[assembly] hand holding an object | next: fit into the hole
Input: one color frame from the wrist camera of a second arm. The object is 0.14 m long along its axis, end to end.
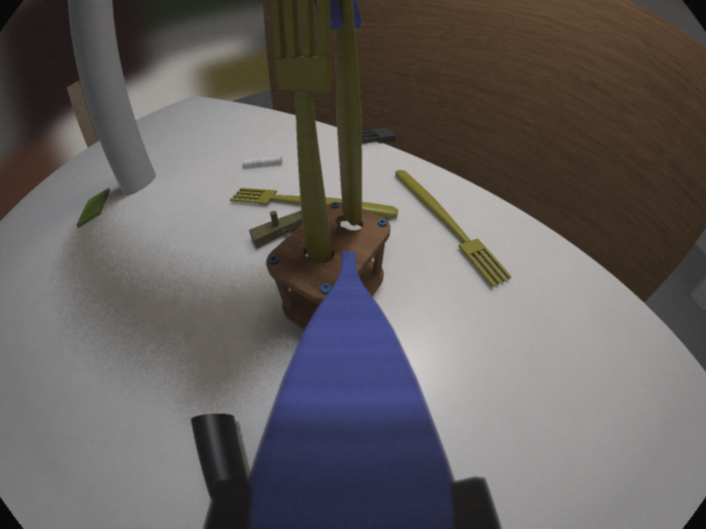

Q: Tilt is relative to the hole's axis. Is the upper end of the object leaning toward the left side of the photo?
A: Yes
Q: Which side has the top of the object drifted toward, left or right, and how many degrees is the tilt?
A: Left, 2°
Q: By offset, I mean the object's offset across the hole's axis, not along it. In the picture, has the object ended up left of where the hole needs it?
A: No
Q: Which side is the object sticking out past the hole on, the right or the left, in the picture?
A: right
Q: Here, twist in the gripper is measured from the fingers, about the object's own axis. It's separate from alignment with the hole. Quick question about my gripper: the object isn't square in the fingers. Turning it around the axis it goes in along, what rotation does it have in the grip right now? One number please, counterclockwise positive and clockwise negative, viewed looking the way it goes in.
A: -28°
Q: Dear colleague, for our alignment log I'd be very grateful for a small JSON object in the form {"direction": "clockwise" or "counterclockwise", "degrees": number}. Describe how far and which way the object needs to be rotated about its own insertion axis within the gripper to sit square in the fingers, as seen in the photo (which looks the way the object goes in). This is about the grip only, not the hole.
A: {"direction": "counterclockwise", "degrees": 28}
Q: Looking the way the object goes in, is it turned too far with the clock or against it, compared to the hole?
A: With it
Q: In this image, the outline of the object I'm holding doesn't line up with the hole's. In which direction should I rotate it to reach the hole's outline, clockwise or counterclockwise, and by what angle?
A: Counterclockwise, 28°.
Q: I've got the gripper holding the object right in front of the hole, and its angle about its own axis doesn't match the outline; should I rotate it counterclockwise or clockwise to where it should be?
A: Rotate it 28° counterclockwise.
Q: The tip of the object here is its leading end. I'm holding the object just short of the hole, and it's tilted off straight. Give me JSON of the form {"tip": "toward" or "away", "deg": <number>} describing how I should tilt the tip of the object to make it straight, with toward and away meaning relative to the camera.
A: {"tip": "toward", "deg": 3}
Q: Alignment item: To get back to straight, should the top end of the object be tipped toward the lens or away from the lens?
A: The top end should be tipped 3° away from the lens.
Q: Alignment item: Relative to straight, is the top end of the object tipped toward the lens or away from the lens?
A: The top end is tipped 3° toward the lens.
